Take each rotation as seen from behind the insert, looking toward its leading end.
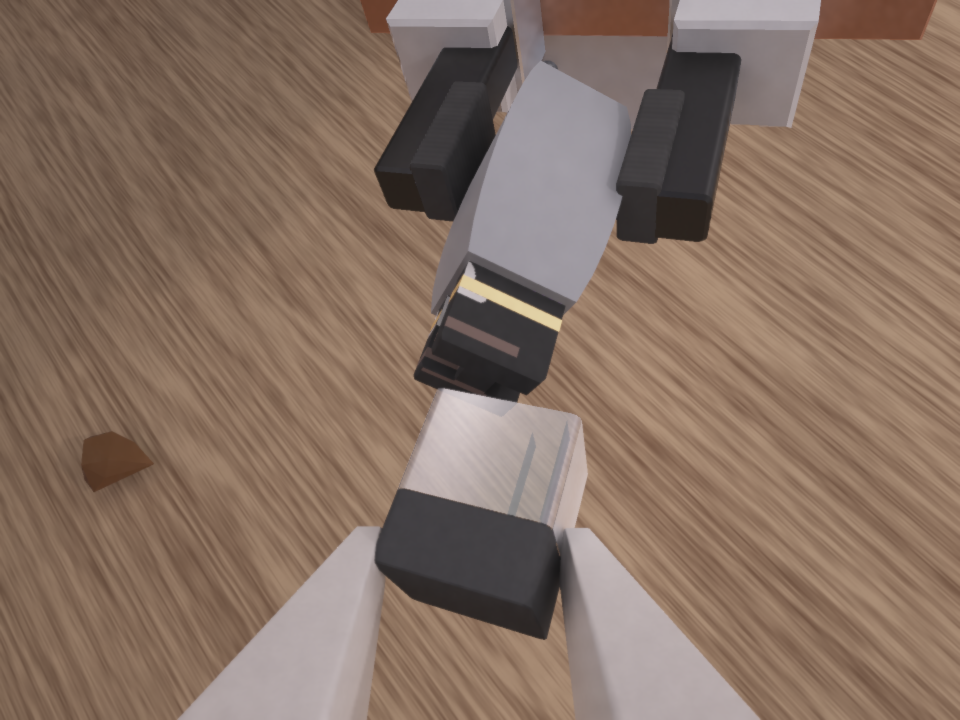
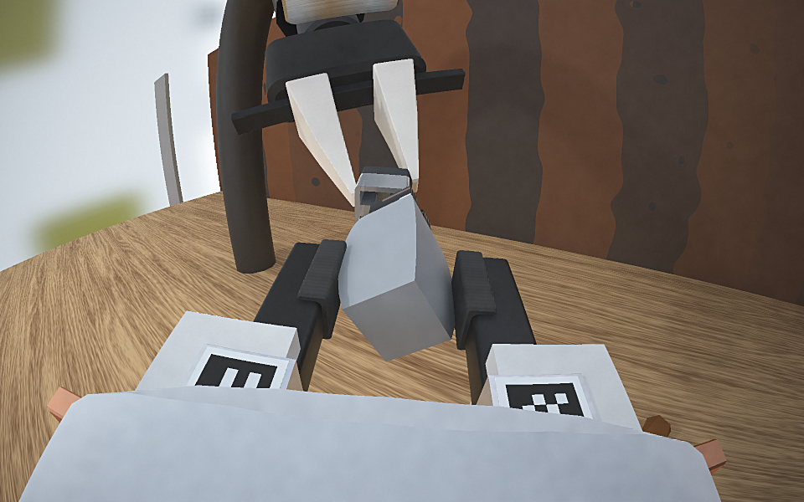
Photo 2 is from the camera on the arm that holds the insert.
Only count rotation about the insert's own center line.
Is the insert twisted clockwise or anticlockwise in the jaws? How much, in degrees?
31 degrees anticlockwise

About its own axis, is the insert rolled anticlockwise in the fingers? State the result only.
yes
